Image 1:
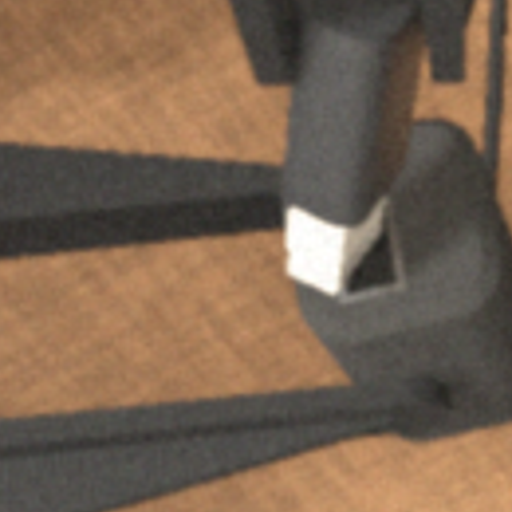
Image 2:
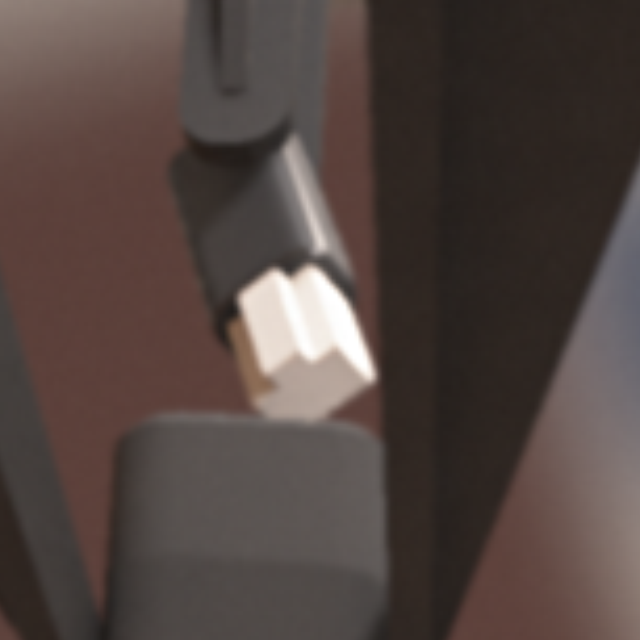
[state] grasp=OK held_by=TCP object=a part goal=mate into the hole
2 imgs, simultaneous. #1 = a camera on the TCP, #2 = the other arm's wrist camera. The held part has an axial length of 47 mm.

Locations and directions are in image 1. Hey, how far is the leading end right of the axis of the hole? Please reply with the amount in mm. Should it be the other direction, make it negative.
-2
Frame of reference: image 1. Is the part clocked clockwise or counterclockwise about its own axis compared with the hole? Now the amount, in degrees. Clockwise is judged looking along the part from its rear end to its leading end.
clockwise, 36°
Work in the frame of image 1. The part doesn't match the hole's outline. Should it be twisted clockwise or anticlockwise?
anticlockwise
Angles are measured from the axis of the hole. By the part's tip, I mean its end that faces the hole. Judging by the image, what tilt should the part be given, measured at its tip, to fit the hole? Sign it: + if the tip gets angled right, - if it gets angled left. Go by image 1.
17°
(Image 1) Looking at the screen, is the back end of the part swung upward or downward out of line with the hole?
upward
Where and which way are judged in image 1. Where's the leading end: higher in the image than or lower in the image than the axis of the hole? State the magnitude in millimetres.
lower, 3 mm
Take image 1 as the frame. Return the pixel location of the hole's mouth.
[365, 248]
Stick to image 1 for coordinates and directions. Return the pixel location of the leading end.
[334, 253]
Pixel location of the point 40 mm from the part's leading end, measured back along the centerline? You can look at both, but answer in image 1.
[362, 31]
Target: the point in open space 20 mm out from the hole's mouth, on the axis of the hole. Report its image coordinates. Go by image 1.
[327, 186]
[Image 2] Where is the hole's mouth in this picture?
[285, 460]
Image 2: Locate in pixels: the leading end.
[313, 393]
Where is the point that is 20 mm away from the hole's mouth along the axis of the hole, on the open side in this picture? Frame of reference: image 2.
[290, 303]
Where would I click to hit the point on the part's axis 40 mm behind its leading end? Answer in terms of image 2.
[244, 193]
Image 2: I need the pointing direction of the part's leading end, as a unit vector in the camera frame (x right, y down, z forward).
[0.24, 0.74, -0.62]
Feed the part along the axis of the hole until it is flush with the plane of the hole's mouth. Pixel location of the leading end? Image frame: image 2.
[311, 447]
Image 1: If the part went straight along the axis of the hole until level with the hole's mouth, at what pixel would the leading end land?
[346, 272]
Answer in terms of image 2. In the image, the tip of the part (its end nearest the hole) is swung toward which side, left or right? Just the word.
right
